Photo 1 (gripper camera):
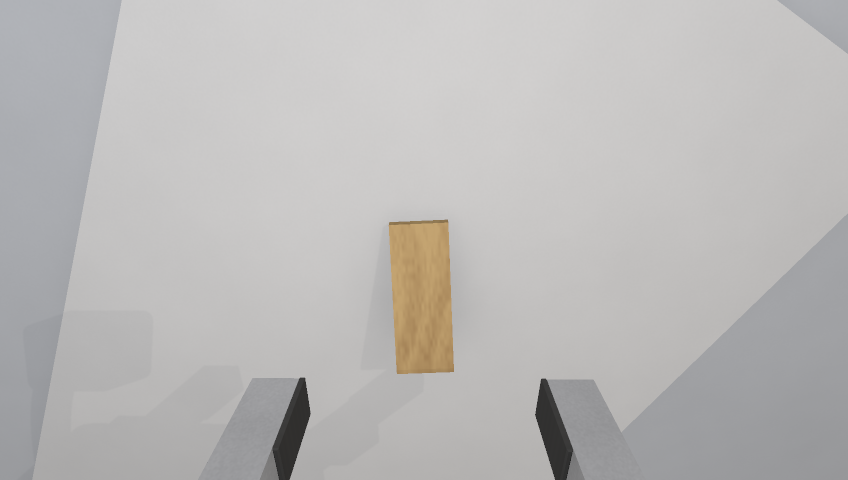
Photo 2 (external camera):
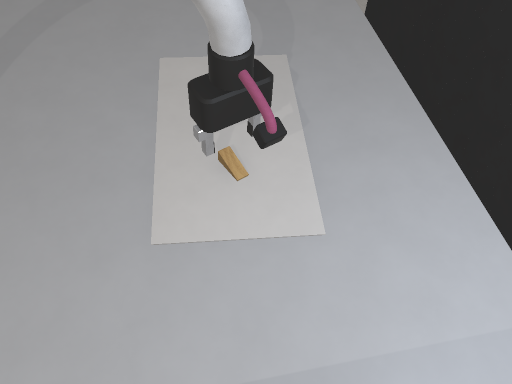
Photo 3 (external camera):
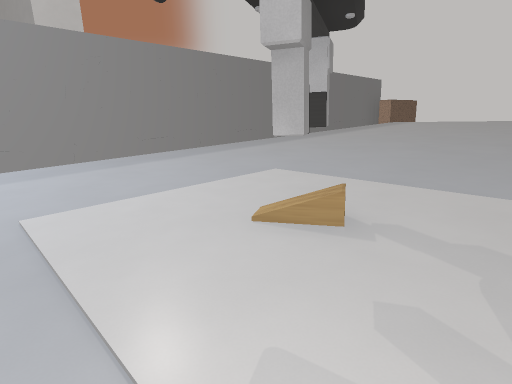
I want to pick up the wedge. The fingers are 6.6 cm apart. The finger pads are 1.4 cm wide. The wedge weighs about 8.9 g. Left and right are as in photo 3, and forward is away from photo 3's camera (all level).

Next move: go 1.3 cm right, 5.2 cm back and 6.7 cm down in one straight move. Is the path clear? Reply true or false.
false
